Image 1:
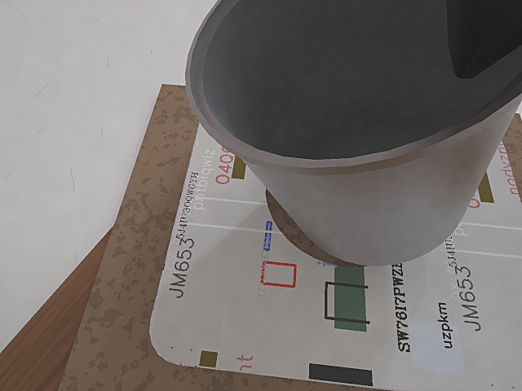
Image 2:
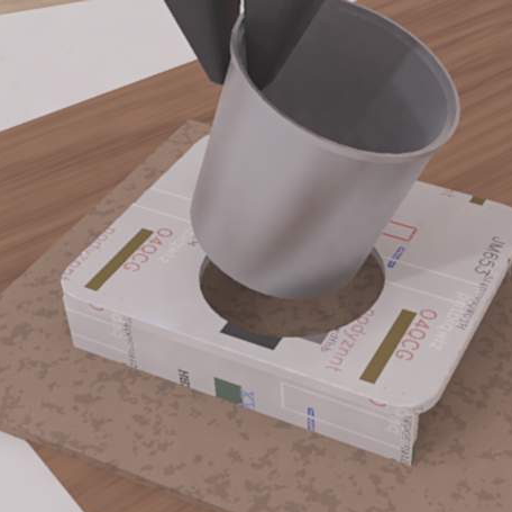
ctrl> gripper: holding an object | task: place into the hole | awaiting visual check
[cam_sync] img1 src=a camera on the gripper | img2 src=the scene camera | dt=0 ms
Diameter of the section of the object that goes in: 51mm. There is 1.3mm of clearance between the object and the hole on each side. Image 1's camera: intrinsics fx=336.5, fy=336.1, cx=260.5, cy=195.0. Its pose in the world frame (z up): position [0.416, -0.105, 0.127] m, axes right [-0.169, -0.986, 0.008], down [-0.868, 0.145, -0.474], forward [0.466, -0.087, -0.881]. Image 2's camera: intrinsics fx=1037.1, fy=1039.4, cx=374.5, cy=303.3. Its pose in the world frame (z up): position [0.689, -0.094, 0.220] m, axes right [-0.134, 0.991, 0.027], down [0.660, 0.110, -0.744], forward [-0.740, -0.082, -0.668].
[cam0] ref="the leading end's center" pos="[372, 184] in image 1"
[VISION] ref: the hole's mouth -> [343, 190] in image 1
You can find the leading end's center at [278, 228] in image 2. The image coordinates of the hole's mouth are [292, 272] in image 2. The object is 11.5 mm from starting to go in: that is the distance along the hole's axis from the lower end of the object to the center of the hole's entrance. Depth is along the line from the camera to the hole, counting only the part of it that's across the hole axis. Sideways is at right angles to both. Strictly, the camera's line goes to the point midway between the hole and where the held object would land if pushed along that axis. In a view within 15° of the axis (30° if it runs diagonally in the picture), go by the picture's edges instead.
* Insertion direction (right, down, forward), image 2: [-0.03, 0.74, 0.67]
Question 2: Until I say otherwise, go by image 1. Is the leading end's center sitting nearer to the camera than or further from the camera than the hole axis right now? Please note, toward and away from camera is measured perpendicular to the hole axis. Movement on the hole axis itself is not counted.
Nearer
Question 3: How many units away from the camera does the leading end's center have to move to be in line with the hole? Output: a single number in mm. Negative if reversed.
+0.8
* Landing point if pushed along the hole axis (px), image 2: [279, 259]
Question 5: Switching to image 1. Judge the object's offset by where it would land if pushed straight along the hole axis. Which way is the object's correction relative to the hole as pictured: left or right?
Left
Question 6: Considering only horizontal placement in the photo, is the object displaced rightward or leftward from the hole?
It's displaced rightward.
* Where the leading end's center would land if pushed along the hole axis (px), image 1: [362, 201]
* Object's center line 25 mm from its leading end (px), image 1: [364, 135]
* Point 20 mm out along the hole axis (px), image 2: [290, 217]
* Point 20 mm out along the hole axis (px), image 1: [359, 156]
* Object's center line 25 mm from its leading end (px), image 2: [306, 166]
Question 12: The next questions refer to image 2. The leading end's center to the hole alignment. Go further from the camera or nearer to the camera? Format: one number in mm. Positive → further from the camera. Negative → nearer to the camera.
-6.1
